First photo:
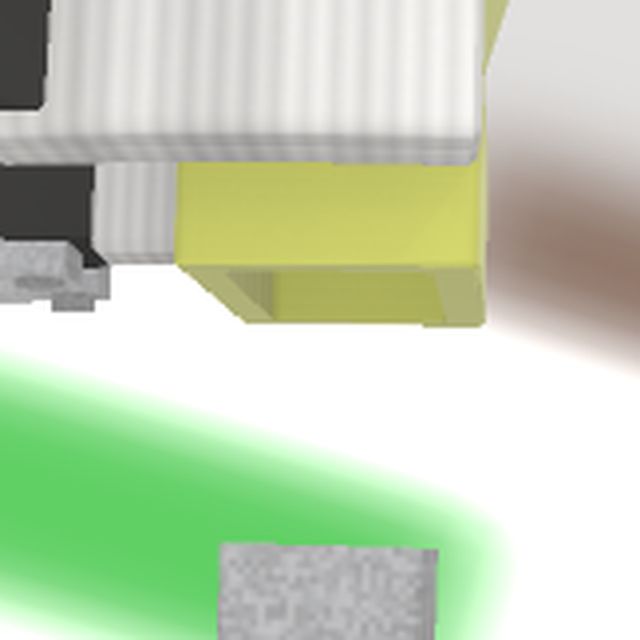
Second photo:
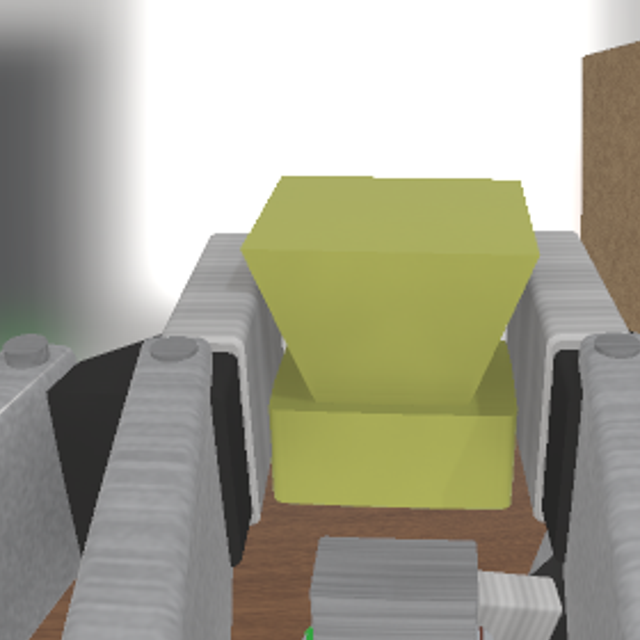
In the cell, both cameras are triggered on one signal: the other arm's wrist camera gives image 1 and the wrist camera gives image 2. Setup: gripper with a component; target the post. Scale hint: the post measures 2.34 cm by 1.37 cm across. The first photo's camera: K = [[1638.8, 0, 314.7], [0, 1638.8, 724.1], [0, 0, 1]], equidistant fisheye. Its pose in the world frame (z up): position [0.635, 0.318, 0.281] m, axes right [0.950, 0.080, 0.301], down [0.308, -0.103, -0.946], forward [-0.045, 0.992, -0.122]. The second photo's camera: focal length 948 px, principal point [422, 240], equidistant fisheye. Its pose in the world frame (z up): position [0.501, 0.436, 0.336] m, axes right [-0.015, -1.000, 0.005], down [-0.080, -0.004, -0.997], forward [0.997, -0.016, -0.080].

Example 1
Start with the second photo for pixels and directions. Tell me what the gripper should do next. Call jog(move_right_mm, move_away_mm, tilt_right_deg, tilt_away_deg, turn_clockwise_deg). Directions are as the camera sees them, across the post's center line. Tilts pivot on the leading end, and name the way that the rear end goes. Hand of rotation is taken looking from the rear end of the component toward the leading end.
jog(0.0, 0.0, 0, 0, 0)
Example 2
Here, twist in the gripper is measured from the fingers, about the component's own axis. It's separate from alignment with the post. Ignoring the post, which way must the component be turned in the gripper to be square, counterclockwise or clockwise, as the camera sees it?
It must be turned counterclockwise in the gripper.
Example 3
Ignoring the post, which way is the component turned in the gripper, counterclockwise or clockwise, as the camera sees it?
It's turned clockwise in the gripper.
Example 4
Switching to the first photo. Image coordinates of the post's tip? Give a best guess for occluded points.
[337, 546]
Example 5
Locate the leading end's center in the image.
[345, 298]
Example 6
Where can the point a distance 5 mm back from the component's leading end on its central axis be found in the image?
[346, 232]
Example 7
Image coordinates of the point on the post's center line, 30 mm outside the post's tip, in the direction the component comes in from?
[349, 144]
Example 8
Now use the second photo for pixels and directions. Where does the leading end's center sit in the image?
[395, 464]
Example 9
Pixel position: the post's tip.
[395, 568]
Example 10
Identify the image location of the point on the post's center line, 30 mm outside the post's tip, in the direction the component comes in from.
[394, 388]
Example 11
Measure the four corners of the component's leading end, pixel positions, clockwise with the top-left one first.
[294, 421], [503, 426], [511, 511], [272, 503]
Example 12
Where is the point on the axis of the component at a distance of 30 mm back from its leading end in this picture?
[395, 254]
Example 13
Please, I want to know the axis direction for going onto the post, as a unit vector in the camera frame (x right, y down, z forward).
[-0.01, 0.94, 0.35]
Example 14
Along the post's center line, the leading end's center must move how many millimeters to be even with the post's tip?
18.3 mm
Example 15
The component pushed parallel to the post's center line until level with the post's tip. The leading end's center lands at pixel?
[395, 568]
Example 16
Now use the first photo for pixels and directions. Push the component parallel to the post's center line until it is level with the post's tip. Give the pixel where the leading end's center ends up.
[338, 546]
